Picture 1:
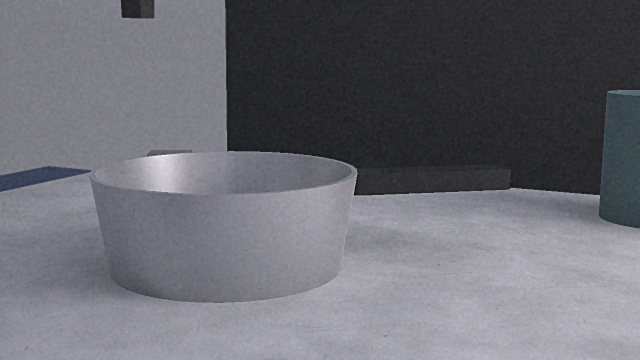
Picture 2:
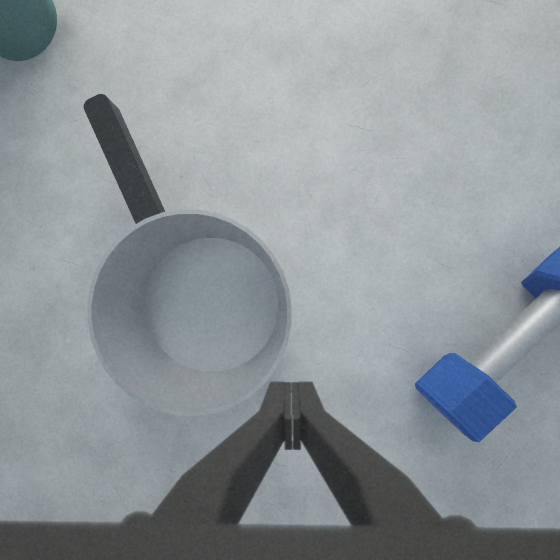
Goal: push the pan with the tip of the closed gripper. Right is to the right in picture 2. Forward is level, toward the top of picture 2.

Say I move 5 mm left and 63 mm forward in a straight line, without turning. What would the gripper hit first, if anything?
Nothing
